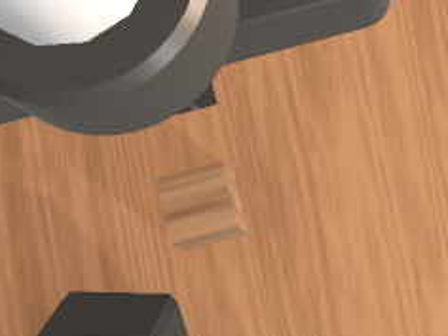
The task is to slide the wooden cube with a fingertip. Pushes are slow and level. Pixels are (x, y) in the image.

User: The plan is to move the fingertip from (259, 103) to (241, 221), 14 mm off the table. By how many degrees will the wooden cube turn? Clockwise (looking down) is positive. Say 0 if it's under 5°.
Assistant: 12
